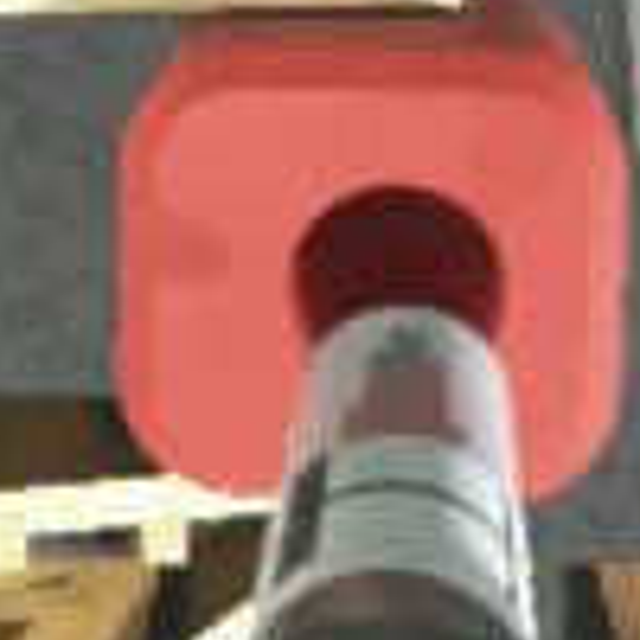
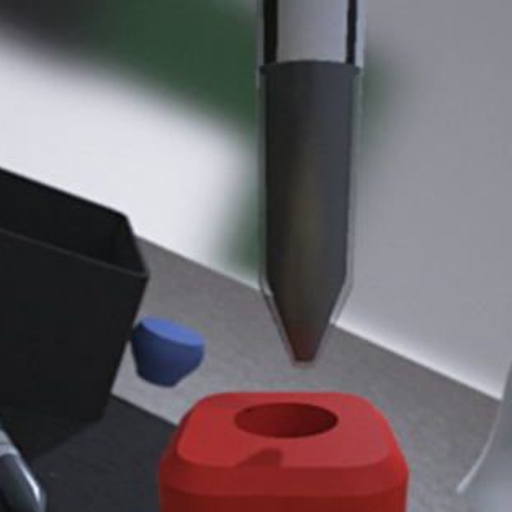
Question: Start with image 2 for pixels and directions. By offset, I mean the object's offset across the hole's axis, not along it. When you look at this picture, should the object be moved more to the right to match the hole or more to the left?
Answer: left

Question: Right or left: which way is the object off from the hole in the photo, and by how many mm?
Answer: Right, 2.3 mm

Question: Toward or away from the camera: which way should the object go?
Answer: Toward the camera

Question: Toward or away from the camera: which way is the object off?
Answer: Away from the camera

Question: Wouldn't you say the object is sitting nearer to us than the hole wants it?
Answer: No
